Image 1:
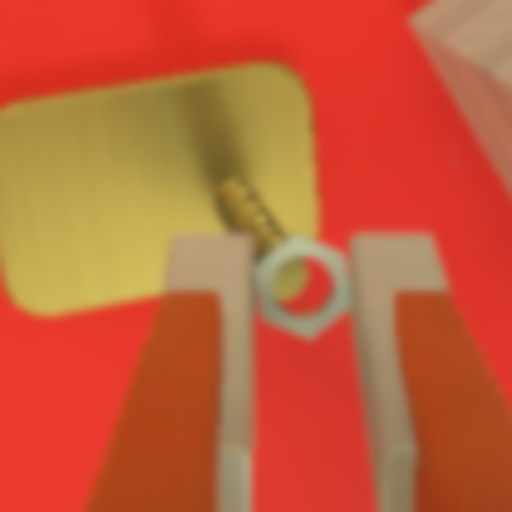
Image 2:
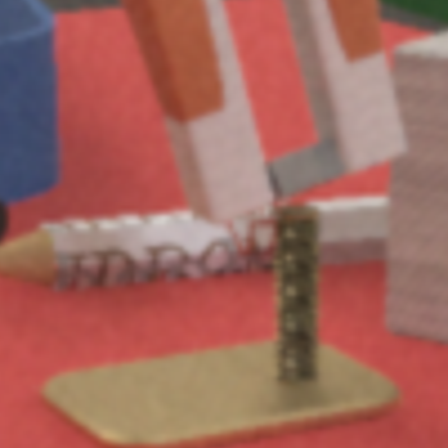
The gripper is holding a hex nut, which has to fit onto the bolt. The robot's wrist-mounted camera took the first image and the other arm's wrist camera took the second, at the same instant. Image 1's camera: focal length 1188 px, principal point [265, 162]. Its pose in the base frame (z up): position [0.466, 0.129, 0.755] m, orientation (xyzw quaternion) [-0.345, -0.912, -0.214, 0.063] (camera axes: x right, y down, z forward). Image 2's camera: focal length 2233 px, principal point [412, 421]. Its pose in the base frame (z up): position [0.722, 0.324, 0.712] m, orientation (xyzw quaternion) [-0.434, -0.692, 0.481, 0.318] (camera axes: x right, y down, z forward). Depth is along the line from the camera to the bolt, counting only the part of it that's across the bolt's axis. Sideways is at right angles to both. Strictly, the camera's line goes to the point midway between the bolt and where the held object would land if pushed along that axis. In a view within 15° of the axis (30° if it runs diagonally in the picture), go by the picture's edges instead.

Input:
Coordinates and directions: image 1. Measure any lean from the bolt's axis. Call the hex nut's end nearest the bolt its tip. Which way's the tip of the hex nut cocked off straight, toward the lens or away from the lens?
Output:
Away

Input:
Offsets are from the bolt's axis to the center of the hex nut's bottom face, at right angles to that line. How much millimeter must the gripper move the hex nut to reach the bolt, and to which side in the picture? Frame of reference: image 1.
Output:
1.4 mm to the left

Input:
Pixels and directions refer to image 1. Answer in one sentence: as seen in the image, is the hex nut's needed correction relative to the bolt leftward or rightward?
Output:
Its needed correction is leftward.

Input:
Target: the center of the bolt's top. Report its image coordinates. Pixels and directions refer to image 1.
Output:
[283, 278]

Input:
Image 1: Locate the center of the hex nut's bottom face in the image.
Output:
[301, 282]

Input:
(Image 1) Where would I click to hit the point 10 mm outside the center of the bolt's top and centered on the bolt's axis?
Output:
[310, 320]

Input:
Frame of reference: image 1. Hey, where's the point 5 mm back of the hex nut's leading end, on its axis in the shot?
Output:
[303, 286]

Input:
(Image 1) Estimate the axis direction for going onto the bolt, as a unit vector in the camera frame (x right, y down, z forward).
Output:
[-0.26, -0.35, 0.90]

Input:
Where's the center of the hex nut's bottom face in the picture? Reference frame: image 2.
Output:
[307, 190]

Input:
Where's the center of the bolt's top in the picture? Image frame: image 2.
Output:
[298, 209]

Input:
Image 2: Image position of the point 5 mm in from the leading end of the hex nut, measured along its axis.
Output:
[292, 153]

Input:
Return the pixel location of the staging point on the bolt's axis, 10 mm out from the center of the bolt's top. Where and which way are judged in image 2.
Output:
[298, 131]

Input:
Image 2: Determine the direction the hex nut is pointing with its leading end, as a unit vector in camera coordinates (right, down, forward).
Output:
[0.36, 0.93, 0.09]

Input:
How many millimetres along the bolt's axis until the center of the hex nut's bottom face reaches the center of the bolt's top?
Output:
2.2 mm

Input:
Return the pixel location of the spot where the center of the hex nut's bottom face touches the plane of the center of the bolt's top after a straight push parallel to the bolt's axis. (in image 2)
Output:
[307, 207]

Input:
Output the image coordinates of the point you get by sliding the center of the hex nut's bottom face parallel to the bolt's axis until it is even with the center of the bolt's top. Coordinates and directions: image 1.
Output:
[296, 274]
